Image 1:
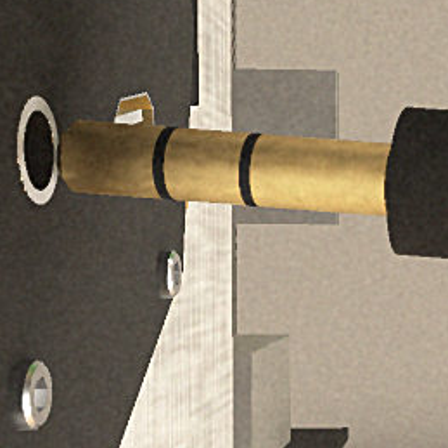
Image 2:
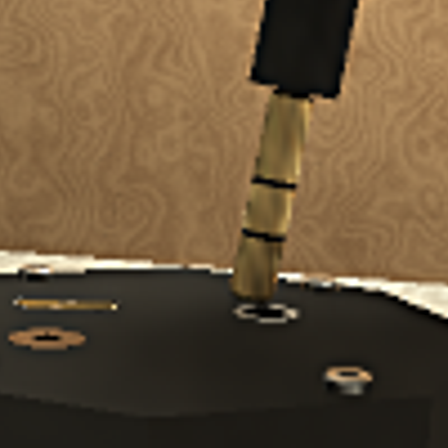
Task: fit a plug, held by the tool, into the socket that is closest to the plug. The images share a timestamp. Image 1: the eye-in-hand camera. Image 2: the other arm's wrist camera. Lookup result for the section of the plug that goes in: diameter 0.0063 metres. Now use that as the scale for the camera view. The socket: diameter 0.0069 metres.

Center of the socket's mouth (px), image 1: [38, 150]
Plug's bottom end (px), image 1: [69, 155]
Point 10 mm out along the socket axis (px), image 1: [158, 151]
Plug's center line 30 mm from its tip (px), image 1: [403, 181]
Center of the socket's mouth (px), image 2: [266, 313]
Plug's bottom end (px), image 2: [250, 299]
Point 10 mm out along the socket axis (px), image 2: [269, 243]
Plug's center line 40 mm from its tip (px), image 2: [307, 21]
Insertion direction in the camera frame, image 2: [-0.05, 0.98, 0.18]
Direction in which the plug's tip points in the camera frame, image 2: [-0.20, 0.97, 0.13]
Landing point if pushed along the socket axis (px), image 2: [249, 311]
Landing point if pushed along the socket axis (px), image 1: [49, 155]
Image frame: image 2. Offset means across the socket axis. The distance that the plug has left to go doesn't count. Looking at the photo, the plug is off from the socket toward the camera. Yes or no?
No
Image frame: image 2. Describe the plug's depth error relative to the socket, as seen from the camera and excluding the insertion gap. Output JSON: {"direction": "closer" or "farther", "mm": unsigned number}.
{"direction": "farther", "mm": 1}
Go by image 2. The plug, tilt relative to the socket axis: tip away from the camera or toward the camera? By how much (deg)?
Toward, 2.9°
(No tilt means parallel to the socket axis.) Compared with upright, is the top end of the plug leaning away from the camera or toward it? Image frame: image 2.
away
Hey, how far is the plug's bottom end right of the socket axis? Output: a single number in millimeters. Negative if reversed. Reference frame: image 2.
-2
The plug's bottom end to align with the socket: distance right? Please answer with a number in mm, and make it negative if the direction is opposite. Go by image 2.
2
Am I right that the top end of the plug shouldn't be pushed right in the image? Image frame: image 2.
Yes
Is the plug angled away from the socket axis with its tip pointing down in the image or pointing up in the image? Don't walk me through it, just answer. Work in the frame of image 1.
Up
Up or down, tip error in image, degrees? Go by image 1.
Up 3.8°
